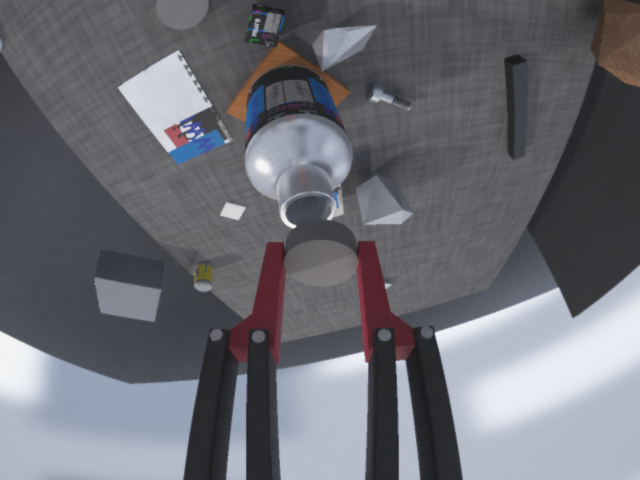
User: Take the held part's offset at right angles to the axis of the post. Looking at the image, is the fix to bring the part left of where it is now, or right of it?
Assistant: The fix is to bring it left.
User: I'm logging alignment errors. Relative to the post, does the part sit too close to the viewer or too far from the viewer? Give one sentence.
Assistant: It sits too far from the viewer.
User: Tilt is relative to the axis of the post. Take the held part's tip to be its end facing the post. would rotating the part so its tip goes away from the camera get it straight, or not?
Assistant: no
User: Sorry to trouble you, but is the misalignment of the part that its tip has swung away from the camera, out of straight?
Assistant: Yes
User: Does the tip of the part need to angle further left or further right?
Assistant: Further left
